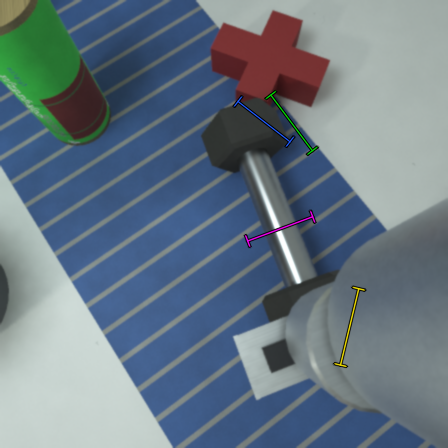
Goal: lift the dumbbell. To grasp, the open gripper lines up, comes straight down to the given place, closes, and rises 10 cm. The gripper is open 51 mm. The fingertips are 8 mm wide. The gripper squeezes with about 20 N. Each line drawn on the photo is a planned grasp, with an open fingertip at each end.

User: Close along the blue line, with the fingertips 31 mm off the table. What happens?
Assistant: It slips out of the fingers as they lift.
